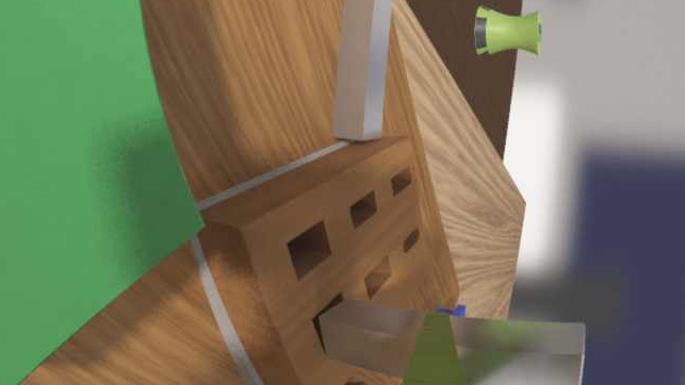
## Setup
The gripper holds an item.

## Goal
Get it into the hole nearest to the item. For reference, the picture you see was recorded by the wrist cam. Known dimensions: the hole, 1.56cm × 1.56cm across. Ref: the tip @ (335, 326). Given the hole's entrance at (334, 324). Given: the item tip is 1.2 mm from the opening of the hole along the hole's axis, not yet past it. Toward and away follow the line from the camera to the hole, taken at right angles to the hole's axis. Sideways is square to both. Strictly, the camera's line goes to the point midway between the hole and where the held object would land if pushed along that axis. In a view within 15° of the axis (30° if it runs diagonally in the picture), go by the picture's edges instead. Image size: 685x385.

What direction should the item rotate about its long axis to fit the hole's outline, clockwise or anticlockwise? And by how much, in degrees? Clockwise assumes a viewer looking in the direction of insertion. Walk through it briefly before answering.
Across its tip, its midline runs from (332, 308) to (339, 344)
Matched to the hole, that would run from (329, 310) to (341, 342)
So it's rolled about 11° clockwise
=> 11° anticlockwise
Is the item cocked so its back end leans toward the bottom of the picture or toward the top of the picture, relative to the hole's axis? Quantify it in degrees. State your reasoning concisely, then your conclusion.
Tip at (335, 326)
50 mm back along its center line: (495, 356)
If it were straight, that would be at (495, 358)
The difference has a component of 1.9 px toward the top of the picture
At about 3.62 px/mm, that's 1.9 / 3.62 = 0.5 mm
Its back end leans asin(0.5 / 50) = 1° that way, so its tip points toward the bottom of the picture
=> 1° up
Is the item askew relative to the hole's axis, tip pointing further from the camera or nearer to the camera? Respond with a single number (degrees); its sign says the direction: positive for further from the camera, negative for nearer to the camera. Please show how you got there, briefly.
If it were straight, the item would be seen about 56° from end-on
It's seen about 55° from end-on
Its back end leans 56 - 55 = 1° nearer to the camera, so its tip points further from the camera
=> 1
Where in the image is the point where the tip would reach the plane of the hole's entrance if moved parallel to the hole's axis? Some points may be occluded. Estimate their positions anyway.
(332, 325)
